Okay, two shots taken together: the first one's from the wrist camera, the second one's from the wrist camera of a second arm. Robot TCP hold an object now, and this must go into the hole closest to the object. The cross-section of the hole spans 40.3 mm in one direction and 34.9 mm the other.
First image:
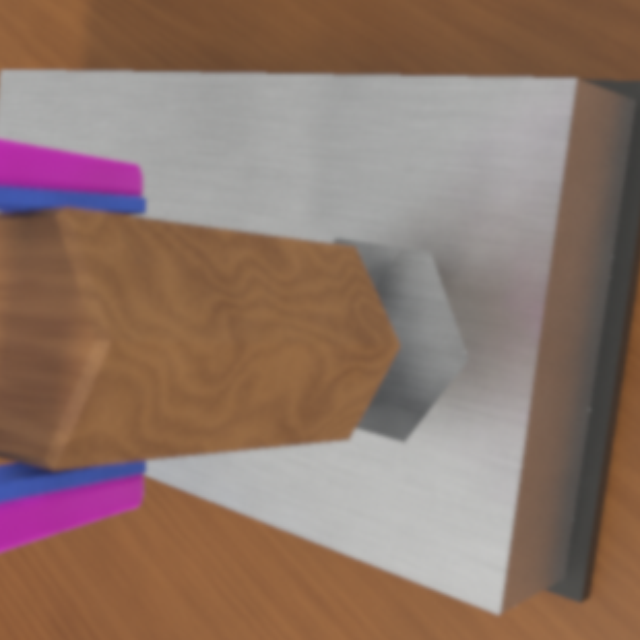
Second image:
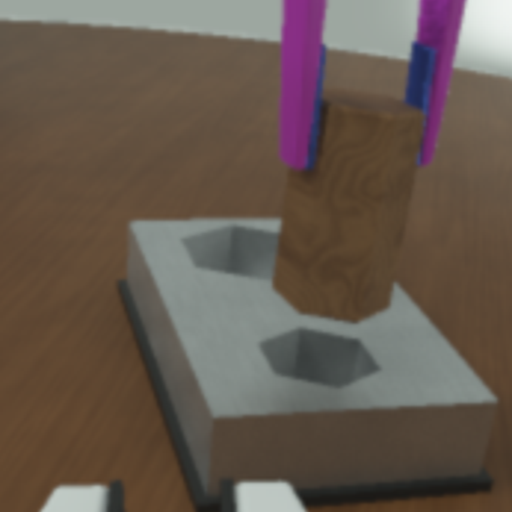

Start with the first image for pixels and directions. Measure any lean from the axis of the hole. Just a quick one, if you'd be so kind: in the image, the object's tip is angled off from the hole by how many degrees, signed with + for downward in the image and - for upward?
+3.6°
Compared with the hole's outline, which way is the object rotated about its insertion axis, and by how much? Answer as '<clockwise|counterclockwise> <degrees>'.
counterclockwise 8.3
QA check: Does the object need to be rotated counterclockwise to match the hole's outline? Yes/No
No
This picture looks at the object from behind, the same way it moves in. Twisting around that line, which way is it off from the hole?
Counterclockwise.
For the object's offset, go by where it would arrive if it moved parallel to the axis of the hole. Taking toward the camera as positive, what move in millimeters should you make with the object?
-1.3 mm
